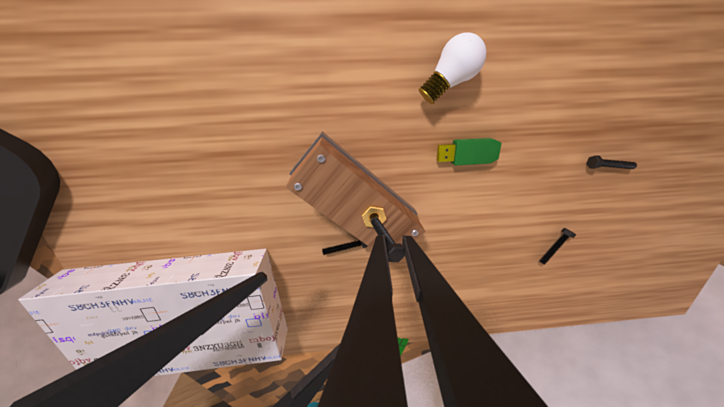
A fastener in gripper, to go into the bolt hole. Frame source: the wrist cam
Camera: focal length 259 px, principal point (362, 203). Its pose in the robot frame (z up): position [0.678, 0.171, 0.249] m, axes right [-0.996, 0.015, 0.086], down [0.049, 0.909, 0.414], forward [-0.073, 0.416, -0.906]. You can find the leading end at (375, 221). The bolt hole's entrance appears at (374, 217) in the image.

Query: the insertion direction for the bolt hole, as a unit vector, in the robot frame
[0.00, 0.00, -1.00]
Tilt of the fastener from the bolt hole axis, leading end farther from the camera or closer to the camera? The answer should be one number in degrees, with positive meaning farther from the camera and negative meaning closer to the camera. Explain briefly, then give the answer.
Leading end at (375, 221)
30 mm back along its center line: (391, 247)
If it were straight, that would be at (382, 248)
The difference has a component of 2.1 px farther from the camera
At about 1.55 px/mm, that's 2.1 / 1.55 = 1.4 mm
Its tail end leans asin(1.4 / 30) = 3° that way, so its leading end points closer to the camera
So: -3
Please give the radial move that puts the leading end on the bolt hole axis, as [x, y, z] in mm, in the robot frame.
[0.0, -0.9, 0.0]
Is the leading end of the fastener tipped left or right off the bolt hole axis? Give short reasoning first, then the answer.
Leading end at (375, 221)
30 mm back along its center line: (391, 247)
If it were straight, that would be at (382, 248)
The difference has a component of 9.0 px right
At about 1.87 px/mm, that's 9.0 / 1.87 = 4.8 mm
Its tail end leans asin(4.8 / 30) = 9° that way, so its leading end points left
So: Left
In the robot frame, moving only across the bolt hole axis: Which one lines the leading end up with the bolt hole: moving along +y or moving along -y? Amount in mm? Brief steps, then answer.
Move right ≈ 0.2 mm, along [-0.97, -0.24, 0.00]
Move farther from the camera ≈ -0.9 mm, along [-0.24, 0.97, 0.00]
y: 0.2 × -0.24 + -0.9 × 0.97 = -0.9 mm
So: -y, 0.9 mm
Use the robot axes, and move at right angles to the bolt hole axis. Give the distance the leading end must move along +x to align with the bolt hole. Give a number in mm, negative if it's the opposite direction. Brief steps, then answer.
Move right ≈ 0.2 mm, along [-0.97, -0.24, 0.00]
Move farther from the camera ≈ -0.9 mm, along [-0.24, 0.97, 0.00]
x: 0.2 × -0.97 + -0.9 × -0.24 = 0.0 mm
So: 0.0
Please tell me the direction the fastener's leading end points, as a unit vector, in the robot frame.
[0.17, -0.01, -0.99]
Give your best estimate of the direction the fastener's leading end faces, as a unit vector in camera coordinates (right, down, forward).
[-0.25, -0.41, 0.88]
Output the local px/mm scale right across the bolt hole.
1.5
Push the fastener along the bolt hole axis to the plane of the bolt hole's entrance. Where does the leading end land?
(374, 219)
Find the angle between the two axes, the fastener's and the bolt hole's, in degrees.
10 deg
